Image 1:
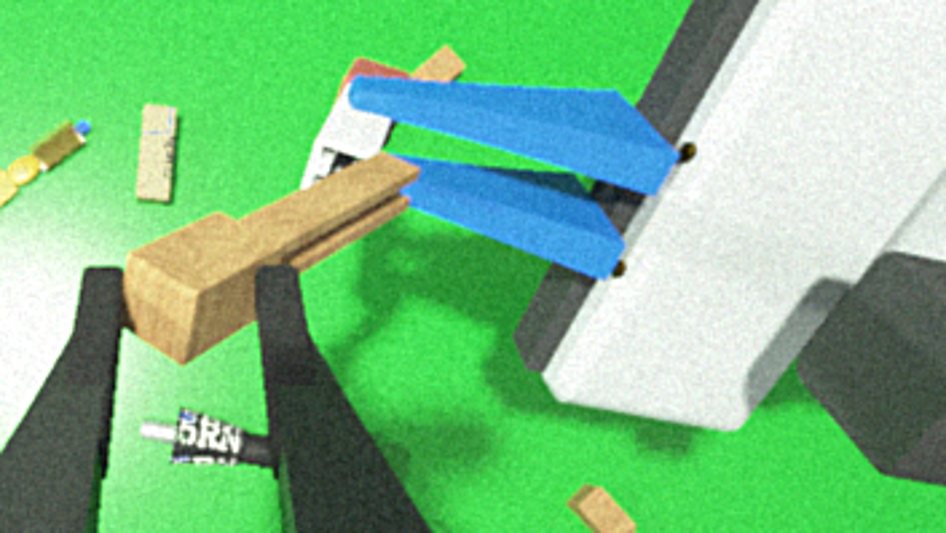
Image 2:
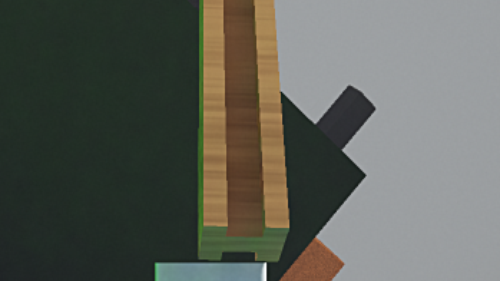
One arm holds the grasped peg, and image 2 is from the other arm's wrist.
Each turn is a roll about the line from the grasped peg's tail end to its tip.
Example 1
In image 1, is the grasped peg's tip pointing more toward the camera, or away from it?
Away
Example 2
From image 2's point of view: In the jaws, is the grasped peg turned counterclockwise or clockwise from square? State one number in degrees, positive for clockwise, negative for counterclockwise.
-12
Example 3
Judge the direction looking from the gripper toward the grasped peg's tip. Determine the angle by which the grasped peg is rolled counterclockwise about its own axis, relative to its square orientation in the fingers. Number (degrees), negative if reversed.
-12
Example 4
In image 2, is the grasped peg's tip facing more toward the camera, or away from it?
Toward
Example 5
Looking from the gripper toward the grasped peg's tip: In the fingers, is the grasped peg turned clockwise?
Yes
